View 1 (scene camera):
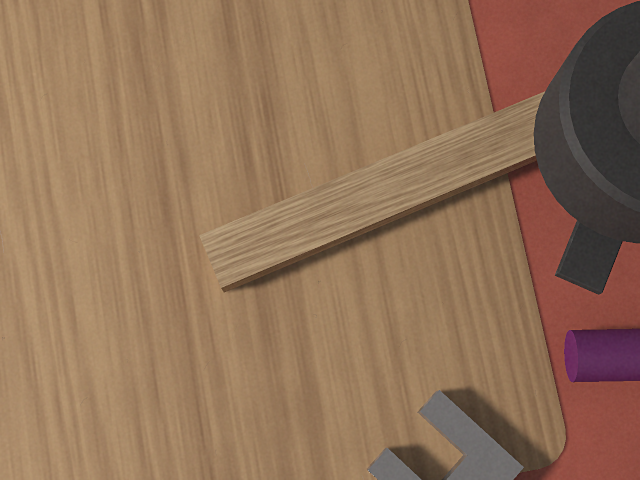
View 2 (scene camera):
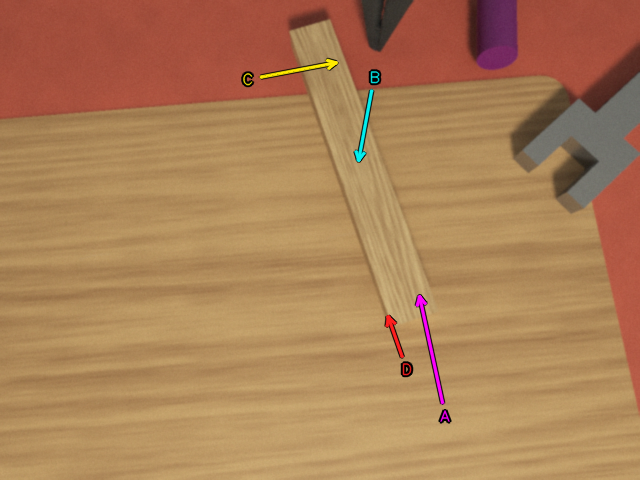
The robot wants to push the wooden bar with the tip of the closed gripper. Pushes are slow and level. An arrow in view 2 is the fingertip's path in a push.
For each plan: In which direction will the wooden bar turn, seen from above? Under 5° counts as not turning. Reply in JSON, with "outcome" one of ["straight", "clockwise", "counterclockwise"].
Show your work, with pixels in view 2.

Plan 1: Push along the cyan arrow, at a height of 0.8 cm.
Center of mass: (357, 165)
Path: (371, 90) to (358, 160)
The line of the push goes through the center of mass.
The fingertip meets that side 61° from head-on, so it slides along it, and the force ends up right of the center of mass.
That turns it counterclockwise.
Answer: {"outcome": "counterclockwise"}
